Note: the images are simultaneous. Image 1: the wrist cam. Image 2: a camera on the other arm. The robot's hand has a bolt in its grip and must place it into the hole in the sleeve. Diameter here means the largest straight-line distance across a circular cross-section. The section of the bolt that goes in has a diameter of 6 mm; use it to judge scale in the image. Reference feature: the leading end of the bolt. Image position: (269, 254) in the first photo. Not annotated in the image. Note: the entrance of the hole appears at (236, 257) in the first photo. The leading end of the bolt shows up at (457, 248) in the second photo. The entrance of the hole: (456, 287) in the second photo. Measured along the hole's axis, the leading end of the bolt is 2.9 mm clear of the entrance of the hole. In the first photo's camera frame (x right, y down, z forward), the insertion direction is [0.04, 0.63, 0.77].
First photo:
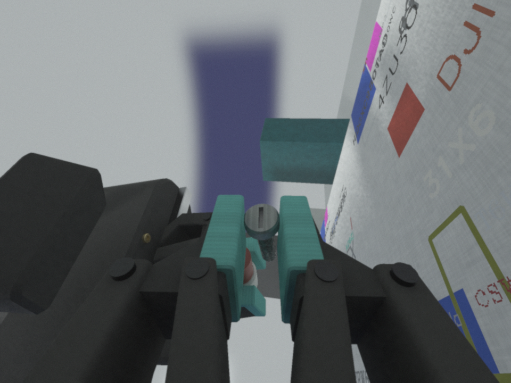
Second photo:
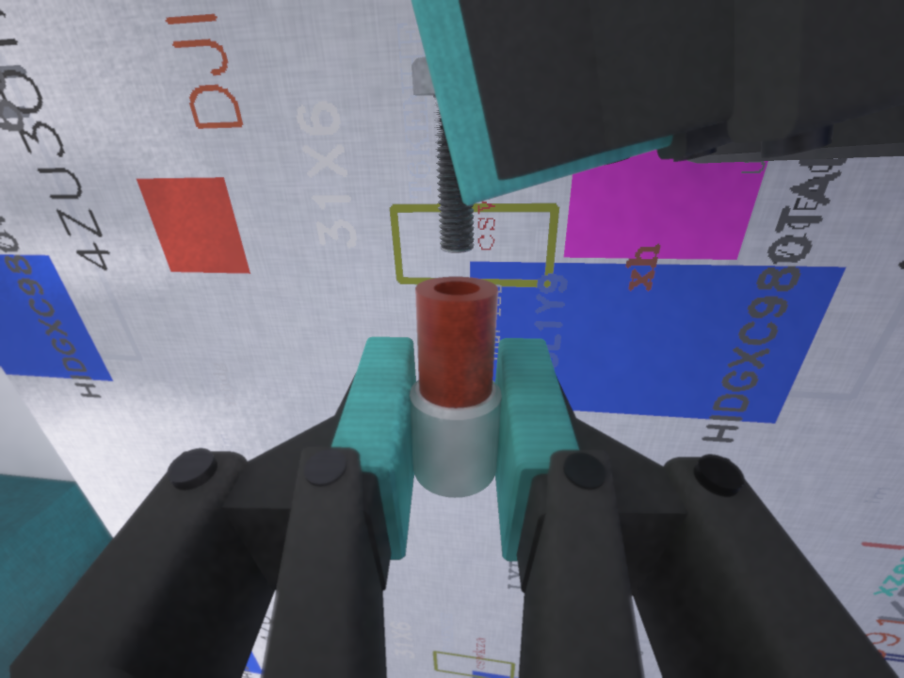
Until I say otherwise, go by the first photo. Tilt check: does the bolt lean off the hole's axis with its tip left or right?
Right
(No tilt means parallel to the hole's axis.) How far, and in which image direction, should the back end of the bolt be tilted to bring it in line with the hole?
5° to the right
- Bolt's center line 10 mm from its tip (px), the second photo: (455, 186)
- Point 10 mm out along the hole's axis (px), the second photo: (457, 215)
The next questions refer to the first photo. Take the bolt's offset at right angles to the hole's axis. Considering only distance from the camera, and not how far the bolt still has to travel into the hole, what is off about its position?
It is too close to the camera
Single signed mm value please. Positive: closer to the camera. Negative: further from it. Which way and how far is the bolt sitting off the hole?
2.2
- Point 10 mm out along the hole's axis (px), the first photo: (233, 246)
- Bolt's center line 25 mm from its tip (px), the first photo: (261, 219)
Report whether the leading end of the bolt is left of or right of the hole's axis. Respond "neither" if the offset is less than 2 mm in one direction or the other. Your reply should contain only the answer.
Right
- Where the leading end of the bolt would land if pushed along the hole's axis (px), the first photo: (269, 257)
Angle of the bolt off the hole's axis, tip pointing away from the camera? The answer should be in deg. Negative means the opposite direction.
-3
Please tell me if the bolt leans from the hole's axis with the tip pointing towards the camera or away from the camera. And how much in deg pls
Towards, 3°
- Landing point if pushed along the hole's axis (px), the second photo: (456, 264)
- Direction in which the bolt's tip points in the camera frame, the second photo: [0.03, 0.86, 0.51]
